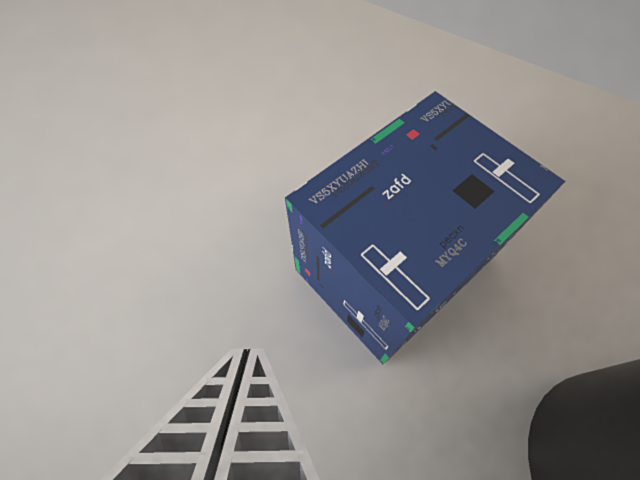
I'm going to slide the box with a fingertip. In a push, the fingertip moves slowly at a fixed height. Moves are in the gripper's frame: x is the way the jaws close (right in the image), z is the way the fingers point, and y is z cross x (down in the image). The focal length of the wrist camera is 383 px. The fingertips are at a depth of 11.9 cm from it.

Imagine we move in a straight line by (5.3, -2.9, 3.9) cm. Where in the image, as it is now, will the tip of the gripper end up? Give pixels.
(401, 223)

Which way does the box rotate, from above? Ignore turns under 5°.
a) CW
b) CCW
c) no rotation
c

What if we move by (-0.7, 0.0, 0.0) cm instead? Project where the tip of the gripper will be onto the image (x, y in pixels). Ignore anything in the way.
(225, 362)

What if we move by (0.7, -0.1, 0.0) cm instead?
(272, 360)

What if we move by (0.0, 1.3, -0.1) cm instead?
(252, 395)
